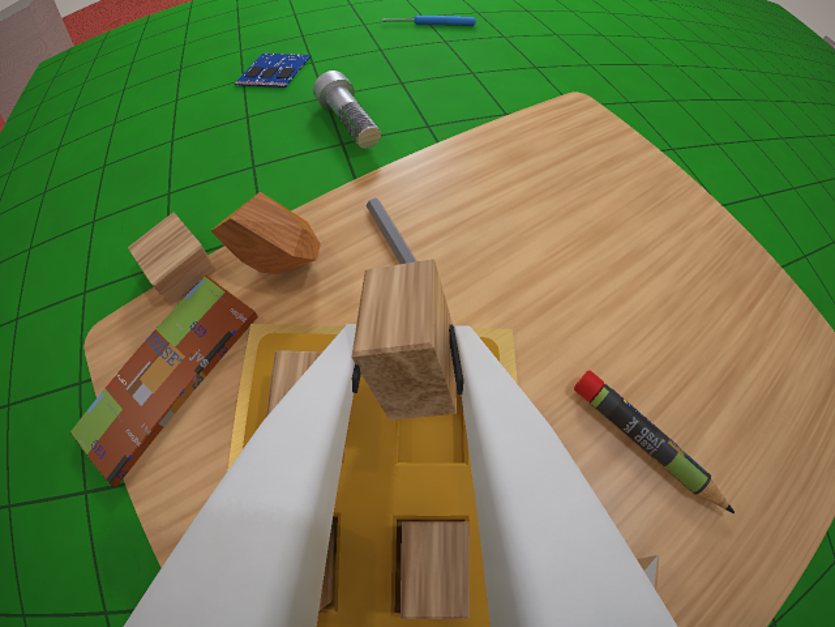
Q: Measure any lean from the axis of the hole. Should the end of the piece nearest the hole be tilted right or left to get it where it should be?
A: left

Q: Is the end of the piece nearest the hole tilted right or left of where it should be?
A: right

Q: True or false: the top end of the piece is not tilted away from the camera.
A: False

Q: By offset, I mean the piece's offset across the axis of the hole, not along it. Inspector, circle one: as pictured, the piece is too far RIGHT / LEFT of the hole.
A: Left

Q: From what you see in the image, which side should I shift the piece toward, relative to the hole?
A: The right

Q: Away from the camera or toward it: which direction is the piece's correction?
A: Toward the camera.
